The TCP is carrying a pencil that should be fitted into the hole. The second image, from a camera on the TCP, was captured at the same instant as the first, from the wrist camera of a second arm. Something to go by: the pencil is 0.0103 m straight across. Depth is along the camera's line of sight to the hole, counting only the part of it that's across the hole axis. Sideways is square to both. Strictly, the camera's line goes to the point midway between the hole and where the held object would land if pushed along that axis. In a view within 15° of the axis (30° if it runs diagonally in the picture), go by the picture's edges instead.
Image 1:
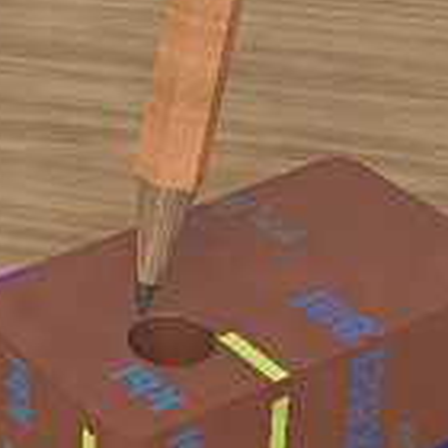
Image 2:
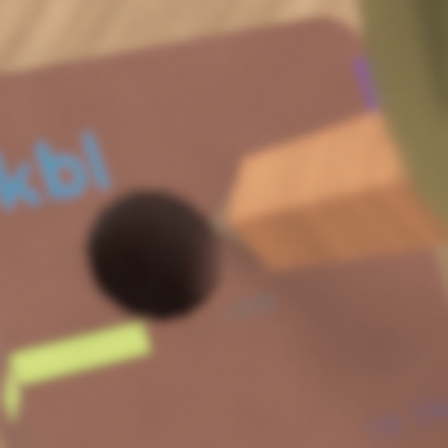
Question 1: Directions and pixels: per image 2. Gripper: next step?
Tilt the pencil's top 12° left and 9° farther from the camera, pivoting on its leading end. Shift the pencil 0.004 m left and 0.005 m closer to the camera. Then guide it straight in.
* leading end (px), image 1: (140, 314)
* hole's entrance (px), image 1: (171, 339)
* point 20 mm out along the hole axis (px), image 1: (177, 214)
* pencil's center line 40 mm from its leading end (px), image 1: (196, 45)
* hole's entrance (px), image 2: (157, 255)
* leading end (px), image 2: (215, 227)
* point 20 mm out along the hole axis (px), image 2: (185, 185)
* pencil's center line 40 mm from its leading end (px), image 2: (374, 187)
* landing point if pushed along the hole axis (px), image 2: (214, 231)
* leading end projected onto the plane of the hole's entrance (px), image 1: (140, 321)
